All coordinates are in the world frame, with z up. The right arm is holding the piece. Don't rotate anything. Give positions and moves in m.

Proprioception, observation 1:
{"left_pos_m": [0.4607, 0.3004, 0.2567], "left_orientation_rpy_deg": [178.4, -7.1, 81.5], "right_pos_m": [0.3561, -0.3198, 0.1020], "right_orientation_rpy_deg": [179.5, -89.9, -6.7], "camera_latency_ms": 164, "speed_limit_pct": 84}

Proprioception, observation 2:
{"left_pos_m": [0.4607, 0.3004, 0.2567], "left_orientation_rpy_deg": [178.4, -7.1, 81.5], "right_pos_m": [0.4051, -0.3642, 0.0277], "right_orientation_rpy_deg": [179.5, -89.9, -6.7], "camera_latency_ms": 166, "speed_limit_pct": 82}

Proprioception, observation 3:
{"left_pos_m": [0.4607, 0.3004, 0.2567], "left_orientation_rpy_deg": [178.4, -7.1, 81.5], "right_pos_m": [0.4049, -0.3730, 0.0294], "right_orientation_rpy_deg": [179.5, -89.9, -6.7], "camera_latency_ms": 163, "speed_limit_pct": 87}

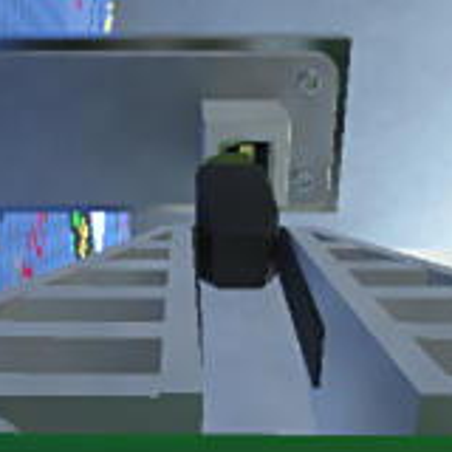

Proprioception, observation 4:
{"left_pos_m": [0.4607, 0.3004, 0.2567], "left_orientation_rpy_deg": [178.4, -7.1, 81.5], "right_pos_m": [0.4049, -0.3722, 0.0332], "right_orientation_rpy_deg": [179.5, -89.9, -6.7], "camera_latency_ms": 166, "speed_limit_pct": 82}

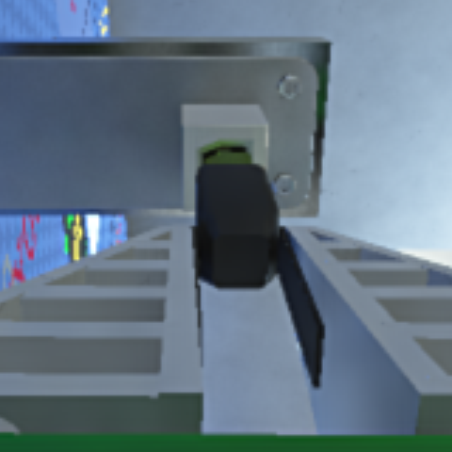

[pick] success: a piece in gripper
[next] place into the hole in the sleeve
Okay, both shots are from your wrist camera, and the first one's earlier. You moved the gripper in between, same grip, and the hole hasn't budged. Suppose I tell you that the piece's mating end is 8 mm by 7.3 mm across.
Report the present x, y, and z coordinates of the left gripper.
[0.4607, 0.3004, 0.2567]
